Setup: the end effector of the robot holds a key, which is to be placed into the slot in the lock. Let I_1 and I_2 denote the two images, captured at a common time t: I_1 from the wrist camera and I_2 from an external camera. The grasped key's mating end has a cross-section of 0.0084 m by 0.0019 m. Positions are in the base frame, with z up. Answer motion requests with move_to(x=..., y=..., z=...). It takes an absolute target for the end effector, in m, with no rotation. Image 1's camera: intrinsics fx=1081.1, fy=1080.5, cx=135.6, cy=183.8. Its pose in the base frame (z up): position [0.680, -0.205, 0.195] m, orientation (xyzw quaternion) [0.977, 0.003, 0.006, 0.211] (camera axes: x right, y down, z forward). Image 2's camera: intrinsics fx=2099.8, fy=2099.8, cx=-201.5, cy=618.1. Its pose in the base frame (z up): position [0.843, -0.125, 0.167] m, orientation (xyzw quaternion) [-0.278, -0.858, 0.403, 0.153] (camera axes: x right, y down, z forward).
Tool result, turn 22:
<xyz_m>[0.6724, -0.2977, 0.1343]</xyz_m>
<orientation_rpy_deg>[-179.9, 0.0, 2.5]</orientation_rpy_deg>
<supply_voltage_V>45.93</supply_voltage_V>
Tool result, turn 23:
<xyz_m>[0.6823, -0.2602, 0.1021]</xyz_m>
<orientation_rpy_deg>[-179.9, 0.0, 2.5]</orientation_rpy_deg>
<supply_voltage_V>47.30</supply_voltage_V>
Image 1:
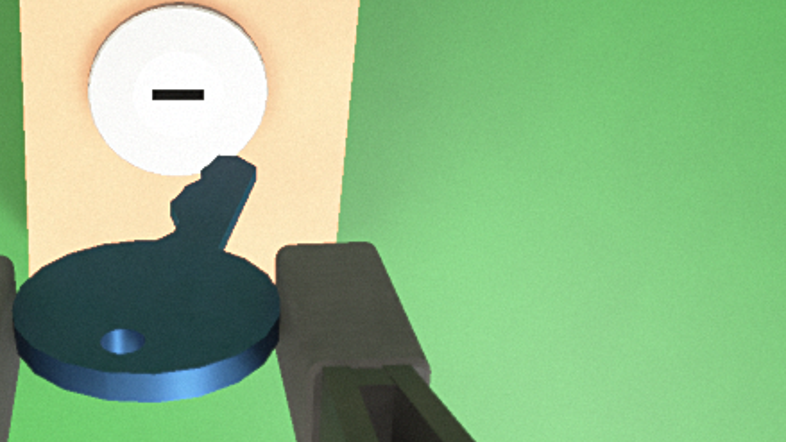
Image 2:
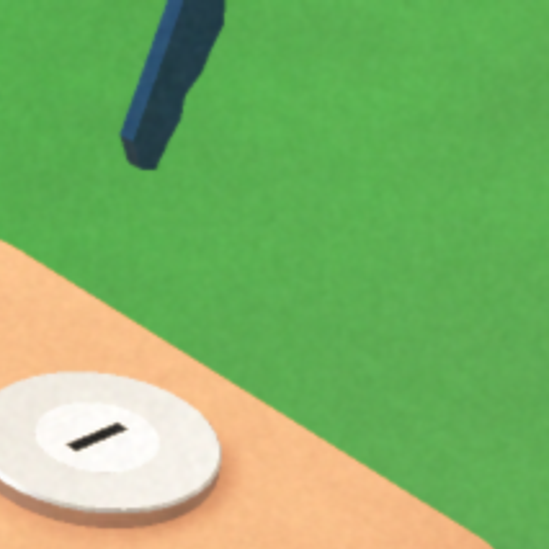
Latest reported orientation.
[-179.9, 0.0, 2.5]
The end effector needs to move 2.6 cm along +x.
move_to(x=0.7083, y=-0.2602, z=0.1021)
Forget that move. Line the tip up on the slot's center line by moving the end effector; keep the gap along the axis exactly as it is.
move_to(x=0.6778, y=-0.2647, z=0.1021)
